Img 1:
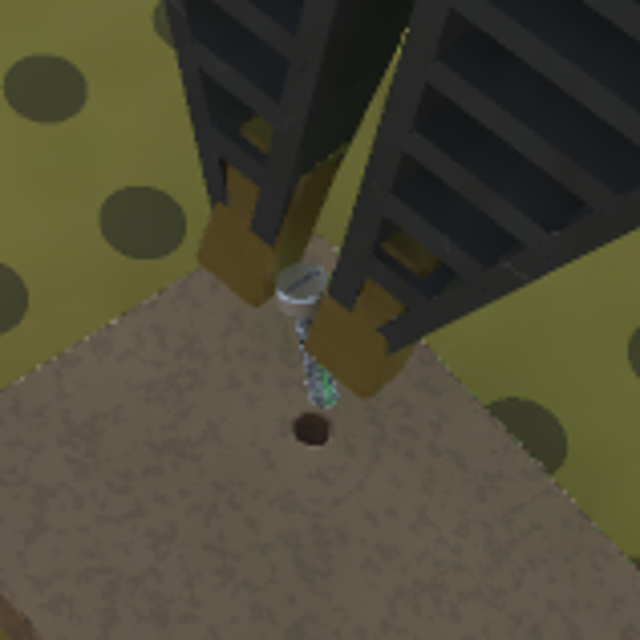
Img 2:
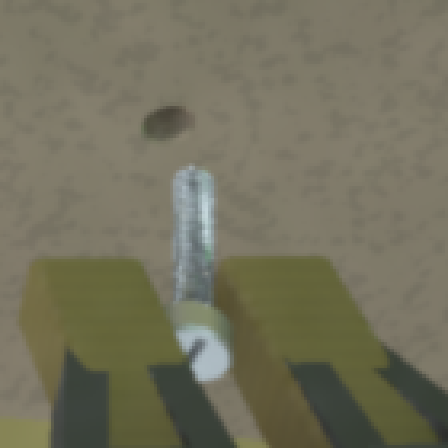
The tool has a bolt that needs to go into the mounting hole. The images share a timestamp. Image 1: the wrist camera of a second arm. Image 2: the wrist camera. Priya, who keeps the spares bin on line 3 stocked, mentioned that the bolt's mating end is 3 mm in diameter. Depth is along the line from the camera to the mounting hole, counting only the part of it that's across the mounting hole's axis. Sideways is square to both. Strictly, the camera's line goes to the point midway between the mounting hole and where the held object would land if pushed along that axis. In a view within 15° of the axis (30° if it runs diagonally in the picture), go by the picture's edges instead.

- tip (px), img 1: [323, 398]
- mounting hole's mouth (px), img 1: [312, 428]
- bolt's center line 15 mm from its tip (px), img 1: [305, 297]
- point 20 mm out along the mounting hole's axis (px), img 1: [347, 333]
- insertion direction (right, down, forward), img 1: [-0.01, 0.61, 0.80]
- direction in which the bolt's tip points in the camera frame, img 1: [0.25, 0.77, 0.59]
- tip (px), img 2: [194, 180]
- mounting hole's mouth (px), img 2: [168, 125]
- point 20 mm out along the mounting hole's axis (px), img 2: [263, 326]
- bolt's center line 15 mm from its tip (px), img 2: [192, 329]
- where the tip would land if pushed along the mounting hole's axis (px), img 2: [167, 123]
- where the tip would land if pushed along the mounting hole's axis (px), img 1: [313, 426]
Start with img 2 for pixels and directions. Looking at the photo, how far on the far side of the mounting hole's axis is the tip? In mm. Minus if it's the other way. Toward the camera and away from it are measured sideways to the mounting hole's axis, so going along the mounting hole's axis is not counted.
-0.3
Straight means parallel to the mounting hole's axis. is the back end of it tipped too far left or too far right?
left
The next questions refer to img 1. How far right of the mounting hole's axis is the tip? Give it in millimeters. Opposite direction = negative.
0.0
